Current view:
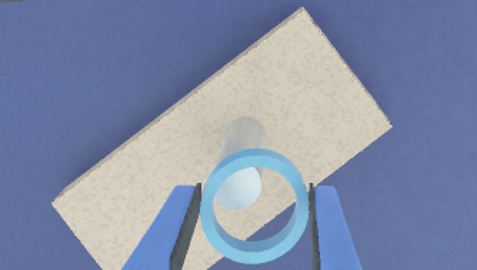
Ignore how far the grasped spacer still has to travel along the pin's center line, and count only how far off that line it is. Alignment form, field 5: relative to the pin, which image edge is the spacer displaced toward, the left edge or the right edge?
Right edge
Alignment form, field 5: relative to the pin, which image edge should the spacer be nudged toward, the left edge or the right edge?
Left edge
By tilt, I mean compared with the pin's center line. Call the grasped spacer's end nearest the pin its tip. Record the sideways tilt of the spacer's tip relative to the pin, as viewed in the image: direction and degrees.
Left, 5°
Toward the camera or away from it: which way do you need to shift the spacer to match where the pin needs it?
Toward
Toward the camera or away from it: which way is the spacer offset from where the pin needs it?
Away
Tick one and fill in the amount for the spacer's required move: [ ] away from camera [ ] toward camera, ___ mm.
Toward camera, 0.9 mm
